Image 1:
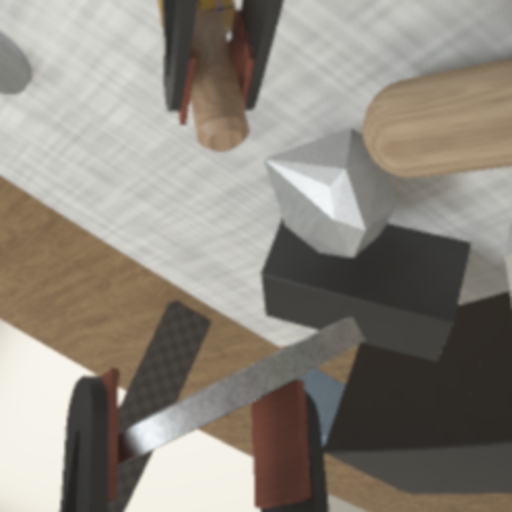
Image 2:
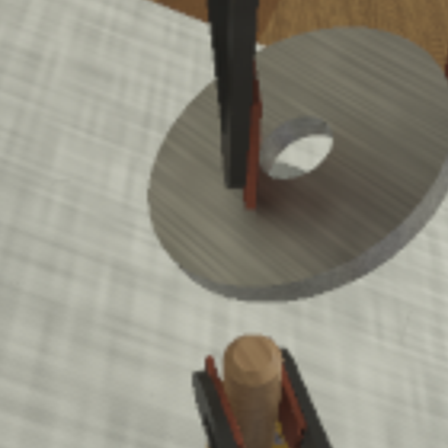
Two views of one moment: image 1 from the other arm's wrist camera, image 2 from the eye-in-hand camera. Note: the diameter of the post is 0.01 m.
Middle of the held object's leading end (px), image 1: (223, 386)
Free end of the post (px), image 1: (224, 141)
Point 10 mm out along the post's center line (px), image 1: (233, 185)
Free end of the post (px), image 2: (252, 354)
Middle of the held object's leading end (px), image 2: (306, 165)
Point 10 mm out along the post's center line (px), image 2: (253, 323)
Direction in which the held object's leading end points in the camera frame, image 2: [0.43, 0.62, 0.65]
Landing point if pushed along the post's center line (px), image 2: (291, 341)
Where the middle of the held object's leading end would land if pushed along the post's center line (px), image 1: (187, 143)

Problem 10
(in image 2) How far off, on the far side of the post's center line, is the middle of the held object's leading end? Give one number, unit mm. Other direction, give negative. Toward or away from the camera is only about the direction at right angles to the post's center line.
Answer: 3.0

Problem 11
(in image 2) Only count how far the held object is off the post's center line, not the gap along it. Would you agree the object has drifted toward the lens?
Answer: No

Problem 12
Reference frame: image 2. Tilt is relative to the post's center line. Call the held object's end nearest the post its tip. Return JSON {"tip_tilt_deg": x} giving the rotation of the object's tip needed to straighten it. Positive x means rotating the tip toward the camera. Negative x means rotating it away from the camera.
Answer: {"tip_tilt_deg": -2}

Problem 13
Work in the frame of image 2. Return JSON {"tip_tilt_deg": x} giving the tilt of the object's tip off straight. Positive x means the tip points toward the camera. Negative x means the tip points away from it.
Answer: {"tip_tilt_deg": 2}

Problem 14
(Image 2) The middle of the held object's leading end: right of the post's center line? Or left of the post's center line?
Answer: Right

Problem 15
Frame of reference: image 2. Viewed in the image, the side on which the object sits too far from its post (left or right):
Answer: Right

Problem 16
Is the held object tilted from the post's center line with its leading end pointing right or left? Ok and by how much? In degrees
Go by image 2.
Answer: Right, 25 deg

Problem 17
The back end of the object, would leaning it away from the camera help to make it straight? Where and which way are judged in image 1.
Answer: No

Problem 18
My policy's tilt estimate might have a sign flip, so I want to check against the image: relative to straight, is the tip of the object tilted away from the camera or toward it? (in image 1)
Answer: The tip is tilted toward the camera.
